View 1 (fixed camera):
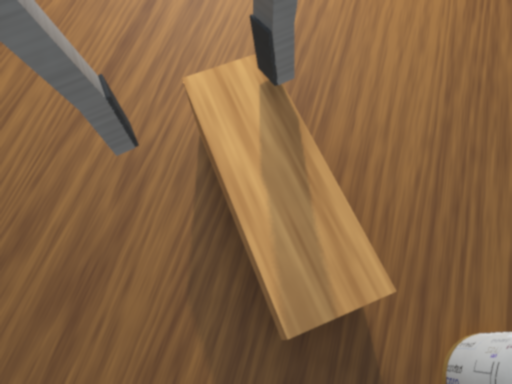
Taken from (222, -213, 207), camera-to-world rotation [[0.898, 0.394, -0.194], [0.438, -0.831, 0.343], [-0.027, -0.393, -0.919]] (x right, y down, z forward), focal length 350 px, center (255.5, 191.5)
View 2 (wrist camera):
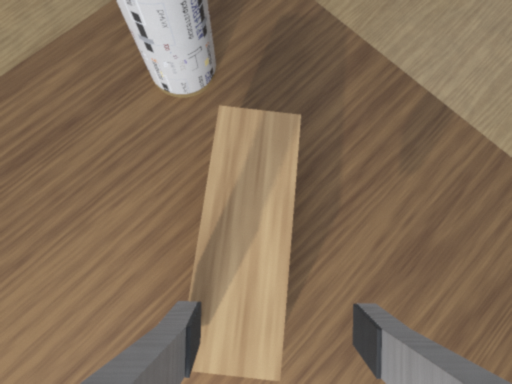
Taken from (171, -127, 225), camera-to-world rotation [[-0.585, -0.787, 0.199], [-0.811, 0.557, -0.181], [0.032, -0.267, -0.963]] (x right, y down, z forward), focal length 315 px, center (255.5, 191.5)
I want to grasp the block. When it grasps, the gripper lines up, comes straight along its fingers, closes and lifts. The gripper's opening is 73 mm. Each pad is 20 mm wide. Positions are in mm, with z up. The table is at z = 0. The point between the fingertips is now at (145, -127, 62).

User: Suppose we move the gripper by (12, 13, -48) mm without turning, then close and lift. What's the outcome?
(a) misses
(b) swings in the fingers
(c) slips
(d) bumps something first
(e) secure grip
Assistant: e

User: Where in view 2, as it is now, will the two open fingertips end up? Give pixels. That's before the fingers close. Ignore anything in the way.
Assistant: (184, 308) and (300, 310)

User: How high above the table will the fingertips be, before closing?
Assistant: 14 mm

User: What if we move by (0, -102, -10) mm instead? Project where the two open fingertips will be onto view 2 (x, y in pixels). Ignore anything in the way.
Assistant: (355, 206) and (481, 208)

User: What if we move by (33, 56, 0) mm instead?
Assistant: (62, 336) and (218, 338)

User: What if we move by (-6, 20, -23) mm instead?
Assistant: (182, 348) and (318, 349)

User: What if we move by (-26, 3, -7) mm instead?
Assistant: (227, 370) and (377, 371)

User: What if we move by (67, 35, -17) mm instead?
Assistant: (84, 253) and (217, 255)
